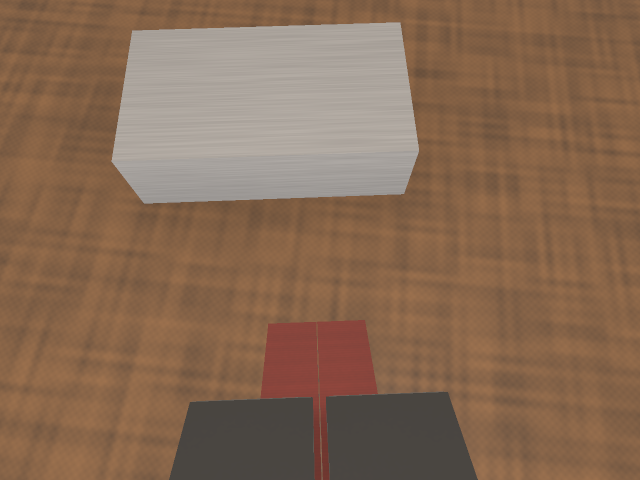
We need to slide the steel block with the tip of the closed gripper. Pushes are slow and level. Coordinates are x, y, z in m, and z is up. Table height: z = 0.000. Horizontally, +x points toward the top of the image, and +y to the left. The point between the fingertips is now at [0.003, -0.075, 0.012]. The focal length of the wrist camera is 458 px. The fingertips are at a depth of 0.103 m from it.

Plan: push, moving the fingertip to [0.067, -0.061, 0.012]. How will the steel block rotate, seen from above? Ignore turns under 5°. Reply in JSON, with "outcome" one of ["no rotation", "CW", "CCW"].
{"outcome": "no rotation"}
